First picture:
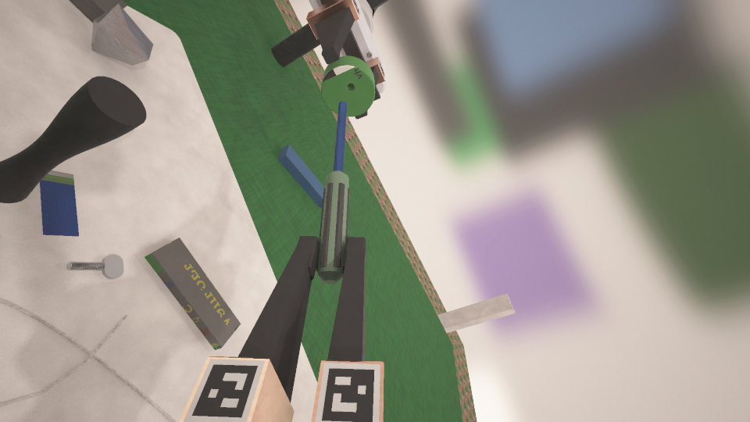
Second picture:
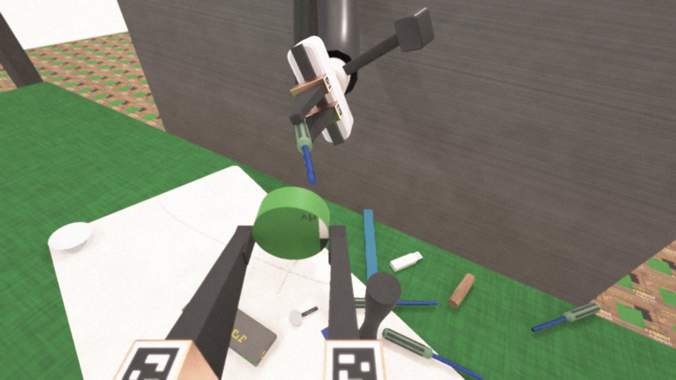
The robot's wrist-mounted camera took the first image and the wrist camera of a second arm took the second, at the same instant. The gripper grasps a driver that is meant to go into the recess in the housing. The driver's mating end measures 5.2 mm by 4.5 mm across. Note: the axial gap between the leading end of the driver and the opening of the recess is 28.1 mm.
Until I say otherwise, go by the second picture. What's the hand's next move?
Tilt the driver's tail end 9° right and 8° towards the camera, pivoting on its tip. Twist it 2° counterclockwise, as seen from its tail end. Move the driver 5.0 mm left and 1.4 mm towards the camera. Then push it straight in.
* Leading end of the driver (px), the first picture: (342, 103)
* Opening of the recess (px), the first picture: (350, 87)
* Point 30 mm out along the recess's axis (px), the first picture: (349, 110)
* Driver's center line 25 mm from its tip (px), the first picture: (340, 133)
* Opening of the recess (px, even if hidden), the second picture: (299, 209)
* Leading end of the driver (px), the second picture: (312, 182)
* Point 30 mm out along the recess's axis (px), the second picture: (305, 177)
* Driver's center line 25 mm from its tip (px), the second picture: (308, 164)
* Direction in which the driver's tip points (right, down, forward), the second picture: [0.18, 0.51, -0.84]
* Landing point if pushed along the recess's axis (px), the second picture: (308, 212)
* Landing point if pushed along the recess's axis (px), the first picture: (344, 82)
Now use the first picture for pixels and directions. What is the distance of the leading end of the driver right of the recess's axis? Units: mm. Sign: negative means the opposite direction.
-4.3
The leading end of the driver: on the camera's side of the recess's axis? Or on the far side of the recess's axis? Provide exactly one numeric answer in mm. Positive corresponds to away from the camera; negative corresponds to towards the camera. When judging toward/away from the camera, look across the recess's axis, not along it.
-2.9
